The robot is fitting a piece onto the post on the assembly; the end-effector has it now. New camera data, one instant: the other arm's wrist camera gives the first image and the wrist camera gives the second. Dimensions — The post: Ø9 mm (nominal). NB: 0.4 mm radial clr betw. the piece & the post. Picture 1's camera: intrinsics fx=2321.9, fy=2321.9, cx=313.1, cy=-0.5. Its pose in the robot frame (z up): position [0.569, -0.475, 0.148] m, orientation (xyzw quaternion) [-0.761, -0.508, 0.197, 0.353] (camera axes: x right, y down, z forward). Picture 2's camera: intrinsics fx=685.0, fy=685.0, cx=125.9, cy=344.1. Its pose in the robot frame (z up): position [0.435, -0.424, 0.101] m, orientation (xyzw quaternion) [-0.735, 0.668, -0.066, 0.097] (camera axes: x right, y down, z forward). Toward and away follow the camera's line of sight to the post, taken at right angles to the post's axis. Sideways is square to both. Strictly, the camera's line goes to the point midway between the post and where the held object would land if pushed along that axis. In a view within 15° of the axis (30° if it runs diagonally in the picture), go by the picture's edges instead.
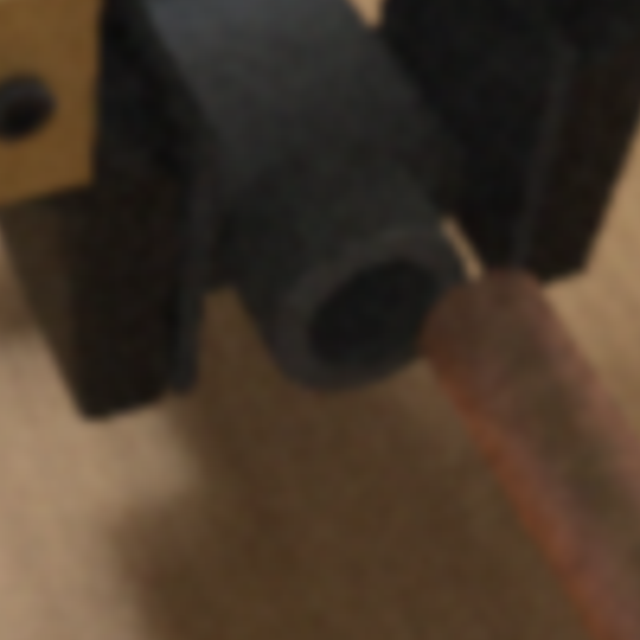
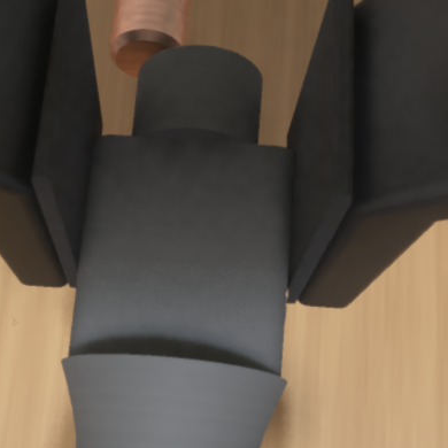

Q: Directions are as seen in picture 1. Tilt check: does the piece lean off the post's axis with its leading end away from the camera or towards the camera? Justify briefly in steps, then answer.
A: Leading end at [373, 315]
30 mm back along its center line: [204, 44]
If it were straight, that would be at [202, 23]
The difference has a component of 18.1 px away from the camera
At about 8.93 px/mm, that's 18.1 / 8.93 = 2.0 mm
Its tail end leans asin(2.0 / 30) = 4° that way, so its leading end points towards the camera
Answer: towards
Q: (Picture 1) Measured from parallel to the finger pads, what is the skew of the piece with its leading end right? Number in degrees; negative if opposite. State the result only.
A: -1
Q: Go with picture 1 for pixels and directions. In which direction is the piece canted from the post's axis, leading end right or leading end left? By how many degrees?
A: right, 1°
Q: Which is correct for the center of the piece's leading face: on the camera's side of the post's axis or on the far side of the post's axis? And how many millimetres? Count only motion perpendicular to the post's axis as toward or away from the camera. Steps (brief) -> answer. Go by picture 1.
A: Picture 1: leading end at [373, 315], post at [474, 310]
Picture 2: leading end at [199, 80], post at [146, 60]
Let g be the gap along the axis, d the offset away from picture 1's camera, and s the offset to the right in picture 1
s ≈ -5.9 mm
In picture 1 it looks 3.3 mm out along the axis: 0.84 g - 0.54 d - 0.01 s = 3.3
In picture 2 it looks 1.4 mm out along the axis: 0.81 g + 0.55 d - 0.2 s = 1.4
Solving: g = 2.1 mm, d = -2.7 mm
Answer: camera's side, 2.7 mm
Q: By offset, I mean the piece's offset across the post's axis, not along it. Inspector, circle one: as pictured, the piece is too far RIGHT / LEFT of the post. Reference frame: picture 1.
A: Left
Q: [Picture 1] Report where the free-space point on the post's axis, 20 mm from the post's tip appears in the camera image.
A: [348, 110]
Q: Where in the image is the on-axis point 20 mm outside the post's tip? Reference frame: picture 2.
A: [129, 218]
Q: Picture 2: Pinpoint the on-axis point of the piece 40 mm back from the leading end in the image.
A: [168, 424]
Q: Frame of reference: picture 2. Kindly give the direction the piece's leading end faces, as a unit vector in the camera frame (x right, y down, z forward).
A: [0.10, -0.98, 0.16]
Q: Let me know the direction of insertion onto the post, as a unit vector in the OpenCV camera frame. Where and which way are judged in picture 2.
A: [0.10, -0.97, 0.23]
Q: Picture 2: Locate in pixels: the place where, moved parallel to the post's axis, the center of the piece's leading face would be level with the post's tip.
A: [201, 64]
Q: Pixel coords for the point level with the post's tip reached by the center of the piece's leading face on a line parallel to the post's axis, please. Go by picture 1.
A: [386, 338]
